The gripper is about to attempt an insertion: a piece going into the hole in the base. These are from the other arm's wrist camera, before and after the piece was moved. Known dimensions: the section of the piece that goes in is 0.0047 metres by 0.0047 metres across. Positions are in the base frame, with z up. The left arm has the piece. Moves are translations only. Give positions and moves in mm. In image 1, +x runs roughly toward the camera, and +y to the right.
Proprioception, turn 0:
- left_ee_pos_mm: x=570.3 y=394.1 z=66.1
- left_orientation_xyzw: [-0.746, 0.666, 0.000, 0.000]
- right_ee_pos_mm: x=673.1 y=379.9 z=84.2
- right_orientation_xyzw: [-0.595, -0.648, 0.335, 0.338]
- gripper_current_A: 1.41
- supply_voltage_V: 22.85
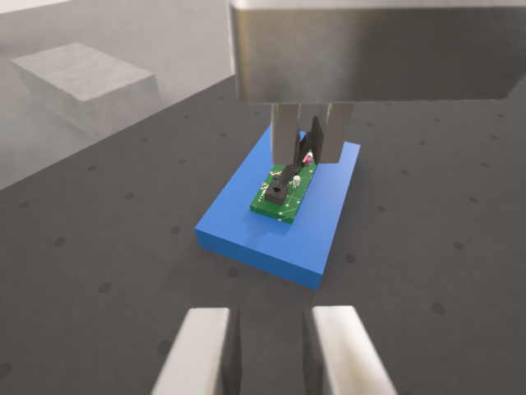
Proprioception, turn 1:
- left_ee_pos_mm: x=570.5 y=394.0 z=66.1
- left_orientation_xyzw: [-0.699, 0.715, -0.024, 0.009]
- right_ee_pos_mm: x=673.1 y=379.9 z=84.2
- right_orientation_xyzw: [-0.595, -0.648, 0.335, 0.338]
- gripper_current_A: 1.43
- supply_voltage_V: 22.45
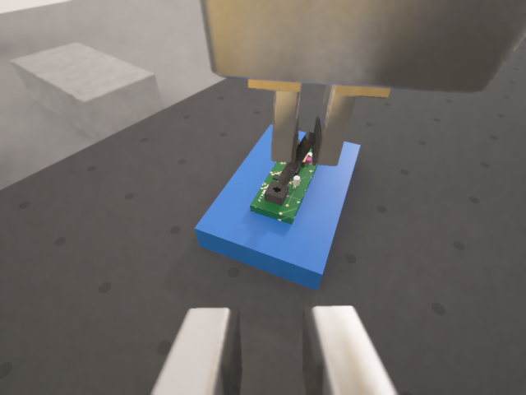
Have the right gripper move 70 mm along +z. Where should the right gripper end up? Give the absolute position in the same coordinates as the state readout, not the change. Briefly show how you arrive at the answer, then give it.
Now at x=673.1 y=379.9 z=84.2
Move by x=0.0 y=0.0 z=70.0
x: 673.1 + 0.0 = 673.1
y: 379.9 + 0.0 = 379.9
z: 84.2 + 70.0 = 154.2
Answer: x=673.1 y=379.9 z=154.2
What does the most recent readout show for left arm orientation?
[-0.699, 0.715, -0.024, 0.009]
